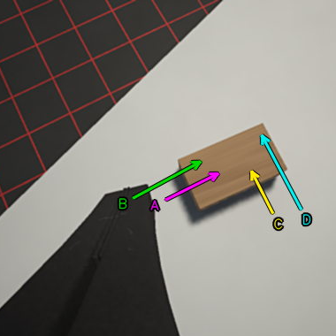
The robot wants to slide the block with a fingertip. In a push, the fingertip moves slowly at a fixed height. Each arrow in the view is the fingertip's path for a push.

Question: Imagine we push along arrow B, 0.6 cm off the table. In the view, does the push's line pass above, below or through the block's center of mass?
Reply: Above it

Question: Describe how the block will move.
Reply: It slides, and turns clockwise by about 10° (seen from above).
